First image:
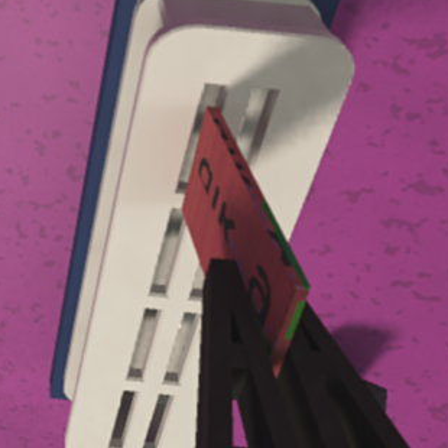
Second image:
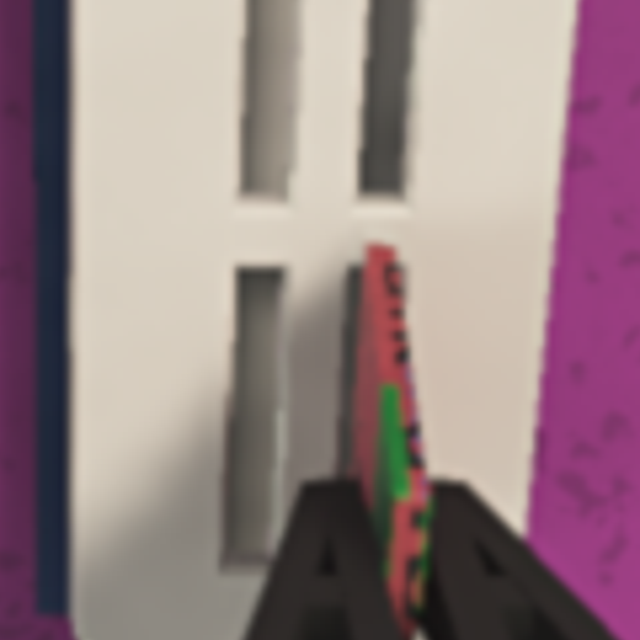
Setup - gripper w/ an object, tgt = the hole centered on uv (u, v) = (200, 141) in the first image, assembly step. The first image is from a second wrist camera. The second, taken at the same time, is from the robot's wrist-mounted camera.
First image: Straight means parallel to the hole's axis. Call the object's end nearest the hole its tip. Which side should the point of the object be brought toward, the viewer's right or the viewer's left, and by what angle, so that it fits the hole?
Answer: The viewer's right, 5.1°

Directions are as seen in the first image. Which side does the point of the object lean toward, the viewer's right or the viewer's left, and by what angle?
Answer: The viewer's left, 5.1°

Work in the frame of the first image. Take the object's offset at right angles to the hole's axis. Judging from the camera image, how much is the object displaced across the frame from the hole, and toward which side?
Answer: 1.3 mm toward the left

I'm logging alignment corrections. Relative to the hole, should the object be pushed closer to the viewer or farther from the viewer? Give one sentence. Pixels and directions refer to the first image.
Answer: It should be pushed closer to the viewer.

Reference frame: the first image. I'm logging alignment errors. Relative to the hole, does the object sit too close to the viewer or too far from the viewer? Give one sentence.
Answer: It sits too far from the viewer.

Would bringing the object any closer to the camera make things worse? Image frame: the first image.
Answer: No
